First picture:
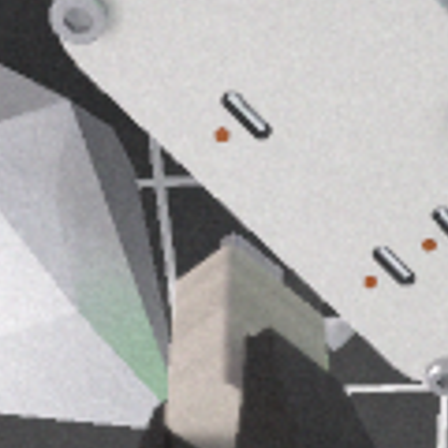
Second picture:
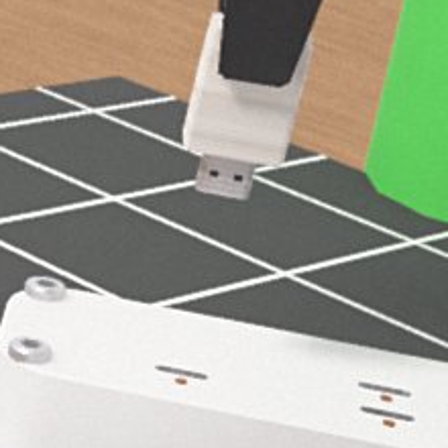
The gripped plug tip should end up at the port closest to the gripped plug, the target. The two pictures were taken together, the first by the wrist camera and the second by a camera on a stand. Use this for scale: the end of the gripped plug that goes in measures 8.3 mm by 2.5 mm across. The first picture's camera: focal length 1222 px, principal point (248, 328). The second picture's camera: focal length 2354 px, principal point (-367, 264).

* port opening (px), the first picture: (246, 116)
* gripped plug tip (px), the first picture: (252, 256)
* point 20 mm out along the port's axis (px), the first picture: (246, 206)
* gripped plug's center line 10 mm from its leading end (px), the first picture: (251, 319)
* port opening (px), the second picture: (181, 372)
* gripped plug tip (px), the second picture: (221, 192)
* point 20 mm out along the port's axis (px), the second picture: (207, 255)
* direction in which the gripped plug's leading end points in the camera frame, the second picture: [-0.13, 0.91, 0.40]
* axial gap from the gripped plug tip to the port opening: 30.1 mm
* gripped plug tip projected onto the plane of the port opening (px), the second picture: (182, 370)
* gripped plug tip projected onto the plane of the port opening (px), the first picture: (251, 112)
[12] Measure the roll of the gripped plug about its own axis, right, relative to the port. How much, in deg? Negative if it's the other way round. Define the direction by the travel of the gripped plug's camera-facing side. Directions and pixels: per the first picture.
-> -3
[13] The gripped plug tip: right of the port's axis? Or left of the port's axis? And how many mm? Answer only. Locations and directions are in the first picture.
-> right, 0.6 mm
